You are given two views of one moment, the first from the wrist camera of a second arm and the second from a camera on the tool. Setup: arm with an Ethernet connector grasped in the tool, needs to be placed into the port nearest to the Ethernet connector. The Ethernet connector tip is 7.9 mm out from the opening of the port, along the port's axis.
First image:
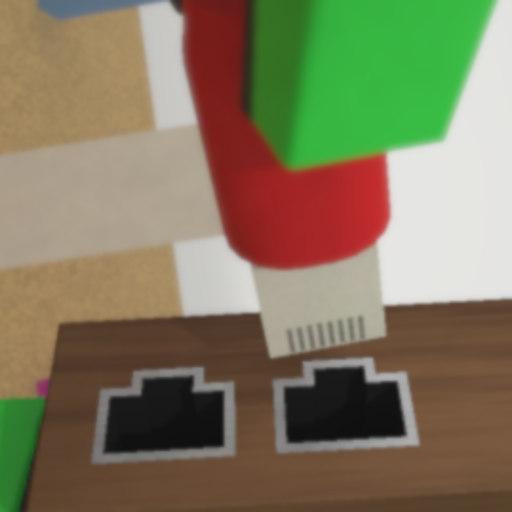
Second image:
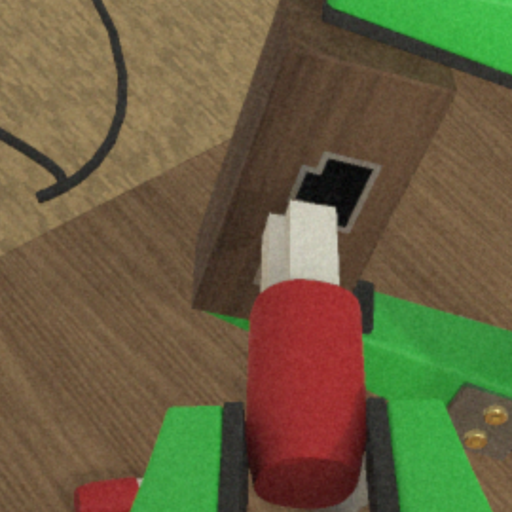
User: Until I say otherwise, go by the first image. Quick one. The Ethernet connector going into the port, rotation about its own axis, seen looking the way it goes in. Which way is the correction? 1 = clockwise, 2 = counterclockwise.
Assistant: 1
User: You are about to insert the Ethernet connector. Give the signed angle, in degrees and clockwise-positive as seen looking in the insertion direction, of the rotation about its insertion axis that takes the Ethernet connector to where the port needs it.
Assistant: +5°
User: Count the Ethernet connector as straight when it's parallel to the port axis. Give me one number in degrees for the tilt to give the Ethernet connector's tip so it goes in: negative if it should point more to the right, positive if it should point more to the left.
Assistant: +6°
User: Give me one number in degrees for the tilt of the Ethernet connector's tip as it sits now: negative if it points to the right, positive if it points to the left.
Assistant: -6°
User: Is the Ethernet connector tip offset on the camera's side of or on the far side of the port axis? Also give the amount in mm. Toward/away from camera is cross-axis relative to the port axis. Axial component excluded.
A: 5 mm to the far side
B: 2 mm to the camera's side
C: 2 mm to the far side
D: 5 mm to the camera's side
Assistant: A
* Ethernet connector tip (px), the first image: (323, 323)
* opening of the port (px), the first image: (343, 411)
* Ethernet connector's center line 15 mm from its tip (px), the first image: (306, 215)
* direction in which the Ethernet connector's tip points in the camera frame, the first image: [0.13, 0.74, 0.66]
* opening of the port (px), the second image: (337, 193)
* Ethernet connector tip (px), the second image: (303, 229)
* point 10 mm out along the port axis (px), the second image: (341, 238)
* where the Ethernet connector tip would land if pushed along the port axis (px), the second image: (301, 194)
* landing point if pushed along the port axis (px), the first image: (323, 373)
